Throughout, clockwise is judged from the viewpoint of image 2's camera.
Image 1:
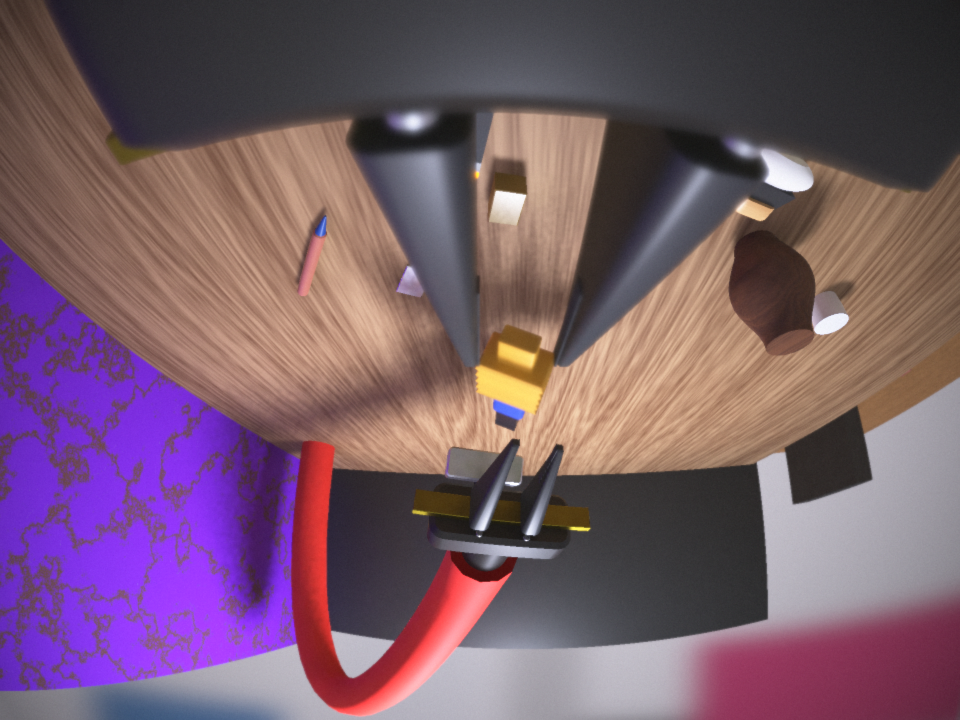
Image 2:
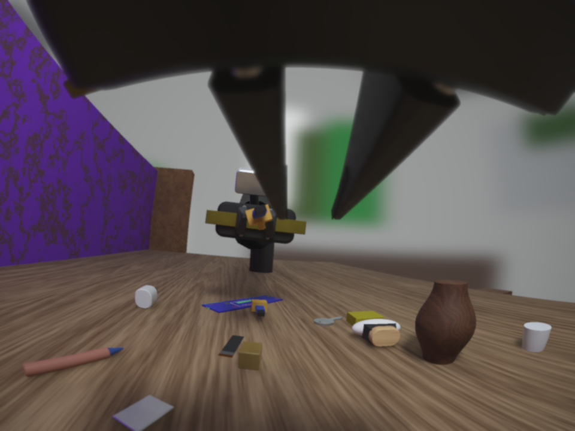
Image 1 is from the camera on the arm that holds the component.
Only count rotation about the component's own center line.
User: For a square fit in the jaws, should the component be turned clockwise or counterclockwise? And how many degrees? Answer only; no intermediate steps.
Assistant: Clockwise, 23°
